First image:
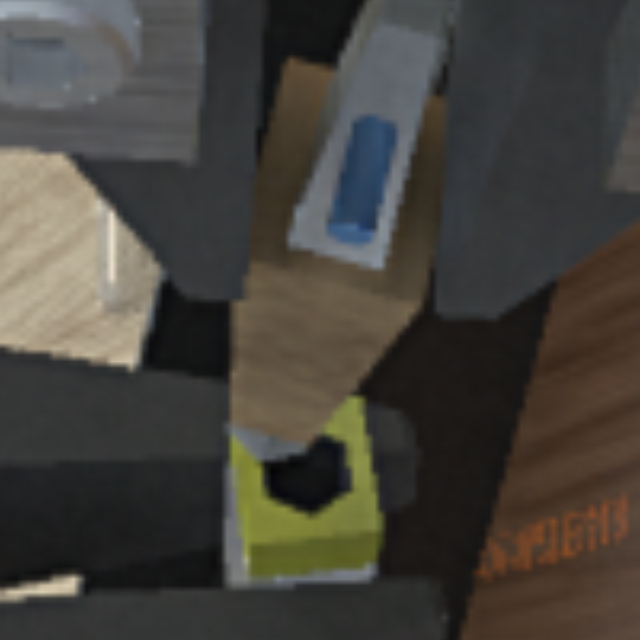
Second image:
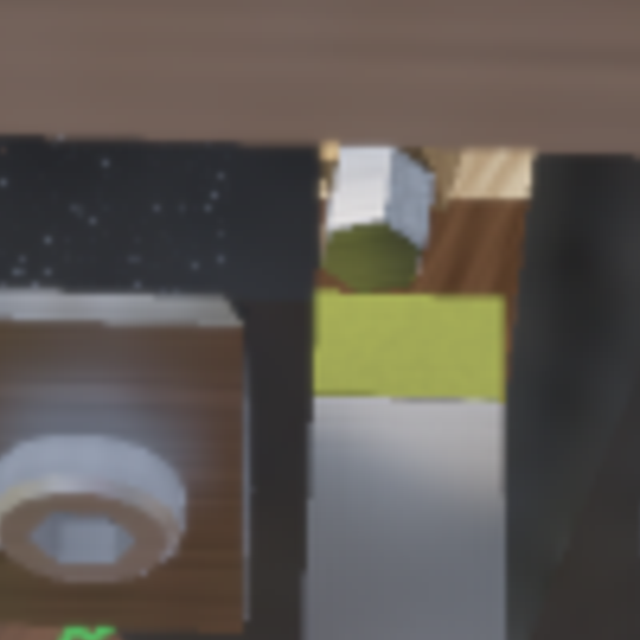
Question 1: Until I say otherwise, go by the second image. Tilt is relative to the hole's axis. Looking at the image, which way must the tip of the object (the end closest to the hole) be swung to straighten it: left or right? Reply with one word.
right

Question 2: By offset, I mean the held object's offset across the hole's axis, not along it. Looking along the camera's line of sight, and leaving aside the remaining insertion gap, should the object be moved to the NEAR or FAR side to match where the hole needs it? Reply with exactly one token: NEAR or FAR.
FAR

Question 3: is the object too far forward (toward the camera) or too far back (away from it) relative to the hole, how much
too far forward, 2.2 mm

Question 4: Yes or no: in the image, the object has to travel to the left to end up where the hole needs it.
No

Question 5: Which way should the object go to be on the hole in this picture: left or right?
right
